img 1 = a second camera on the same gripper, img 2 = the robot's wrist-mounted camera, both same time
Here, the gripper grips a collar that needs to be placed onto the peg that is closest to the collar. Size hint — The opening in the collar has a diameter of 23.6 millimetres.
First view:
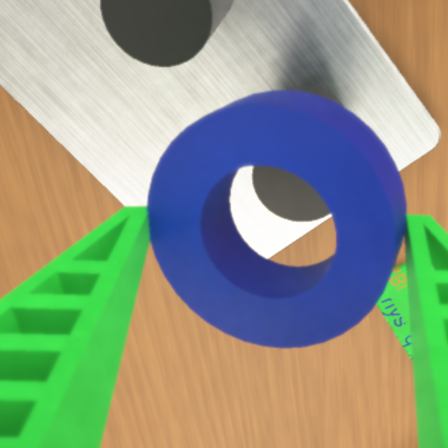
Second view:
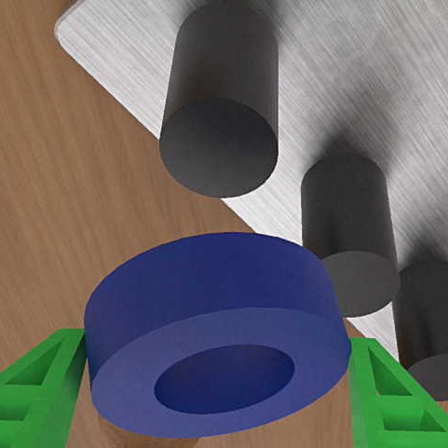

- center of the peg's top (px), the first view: (300, 179)
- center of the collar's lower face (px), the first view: (290, 207)
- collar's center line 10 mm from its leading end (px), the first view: (274, 226)
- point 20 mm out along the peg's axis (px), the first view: (295, 220)
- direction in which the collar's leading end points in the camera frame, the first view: [0.20, -0.36, 0.91]
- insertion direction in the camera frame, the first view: [0.00, -0.50, 0.86]
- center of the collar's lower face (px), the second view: (211, 312)
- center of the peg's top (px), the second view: (219, 151)
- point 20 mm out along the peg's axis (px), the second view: (213, 222)
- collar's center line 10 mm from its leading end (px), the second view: (221, 361)
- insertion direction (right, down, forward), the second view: [-0.01, -0.80, 0.60]
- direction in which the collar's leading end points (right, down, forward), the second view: [-0.22, -0.86, 0.46]
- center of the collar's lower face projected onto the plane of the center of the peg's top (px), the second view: (220, 190)
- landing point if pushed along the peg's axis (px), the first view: (301, 141)
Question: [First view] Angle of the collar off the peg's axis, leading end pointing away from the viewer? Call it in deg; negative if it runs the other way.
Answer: 7
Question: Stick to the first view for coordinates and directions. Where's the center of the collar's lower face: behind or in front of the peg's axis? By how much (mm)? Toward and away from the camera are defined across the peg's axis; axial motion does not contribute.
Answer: 9.5 mm in front
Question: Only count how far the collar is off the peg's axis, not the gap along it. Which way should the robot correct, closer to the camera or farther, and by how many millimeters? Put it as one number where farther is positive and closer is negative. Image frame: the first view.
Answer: +9.5 mm
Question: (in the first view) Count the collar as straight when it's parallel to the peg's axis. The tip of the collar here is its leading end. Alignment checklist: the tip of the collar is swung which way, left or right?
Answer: right
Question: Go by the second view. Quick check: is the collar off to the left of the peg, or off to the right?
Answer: It's off to the right.
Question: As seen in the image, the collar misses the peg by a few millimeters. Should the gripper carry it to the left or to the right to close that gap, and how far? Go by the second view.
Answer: To the left, 0.9 mm
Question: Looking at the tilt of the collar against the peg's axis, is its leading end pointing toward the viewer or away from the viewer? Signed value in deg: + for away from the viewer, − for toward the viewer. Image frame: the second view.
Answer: -7
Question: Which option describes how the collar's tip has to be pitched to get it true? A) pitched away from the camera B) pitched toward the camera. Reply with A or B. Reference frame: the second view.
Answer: A
